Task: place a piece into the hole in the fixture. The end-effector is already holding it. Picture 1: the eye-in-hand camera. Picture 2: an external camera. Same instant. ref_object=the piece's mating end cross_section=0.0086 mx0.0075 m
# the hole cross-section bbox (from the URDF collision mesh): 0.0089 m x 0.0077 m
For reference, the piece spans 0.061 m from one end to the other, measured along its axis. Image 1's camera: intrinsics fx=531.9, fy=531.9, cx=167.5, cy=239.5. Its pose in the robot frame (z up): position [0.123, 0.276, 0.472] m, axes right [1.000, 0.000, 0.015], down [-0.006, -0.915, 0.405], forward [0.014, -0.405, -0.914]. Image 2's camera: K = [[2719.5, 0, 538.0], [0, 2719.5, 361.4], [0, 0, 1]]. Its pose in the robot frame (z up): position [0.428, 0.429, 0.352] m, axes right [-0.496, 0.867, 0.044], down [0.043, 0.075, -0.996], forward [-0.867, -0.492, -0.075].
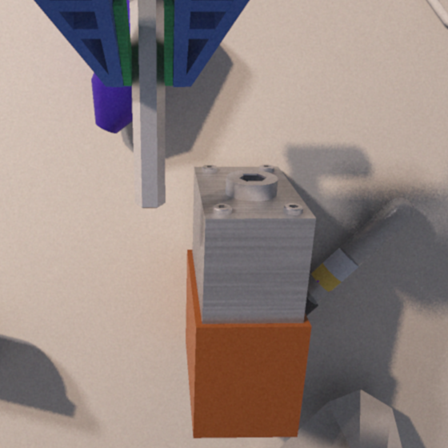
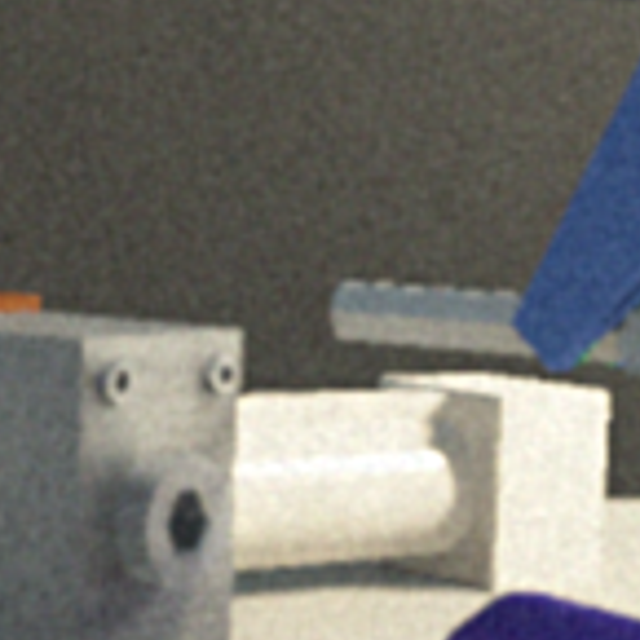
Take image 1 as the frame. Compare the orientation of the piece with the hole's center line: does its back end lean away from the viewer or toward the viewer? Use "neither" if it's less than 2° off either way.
neither

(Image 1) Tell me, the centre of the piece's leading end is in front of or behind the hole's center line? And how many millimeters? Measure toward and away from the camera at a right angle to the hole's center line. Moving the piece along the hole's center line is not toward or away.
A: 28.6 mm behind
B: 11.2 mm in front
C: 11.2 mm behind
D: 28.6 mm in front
D

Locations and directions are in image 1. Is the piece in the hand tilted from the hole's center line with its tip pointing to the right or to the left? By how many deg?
0.0°

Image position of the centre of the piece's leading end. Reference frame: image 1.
(150, 204)

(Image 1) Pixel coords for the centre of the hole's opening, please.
(252, 177)

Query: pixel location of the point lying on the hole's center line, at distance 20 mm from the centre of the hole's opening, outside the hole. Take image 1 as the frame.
(256, 116)

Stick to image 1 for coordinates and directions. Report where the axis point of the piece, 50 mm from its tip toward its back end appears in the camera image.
(147, 12)

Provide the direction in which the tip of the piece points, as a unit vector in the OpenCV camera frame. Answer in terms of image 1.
[0.00, 0.91, 0.40]

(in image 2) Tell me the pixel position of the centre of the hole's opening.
(189, 521)

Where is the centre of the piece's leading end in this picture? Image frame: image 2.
(344, 310)

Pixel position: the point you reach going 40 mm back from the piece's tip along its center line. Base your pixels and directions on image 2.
(603, 330)

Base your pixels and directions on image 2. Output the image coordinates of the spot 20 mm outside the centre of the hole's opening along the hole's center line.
(320, 538)

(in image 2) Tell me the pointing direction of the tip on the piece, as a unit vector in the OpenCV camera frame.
[-0.87, -0.08, 0.49]

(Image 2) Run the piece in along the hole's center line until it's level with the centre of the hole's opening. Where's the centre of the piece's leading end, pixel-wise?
(343, 310)

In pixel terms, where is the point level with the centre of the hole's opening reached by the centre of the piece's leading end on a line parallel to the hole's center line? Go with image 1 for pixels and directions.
(150, 205)
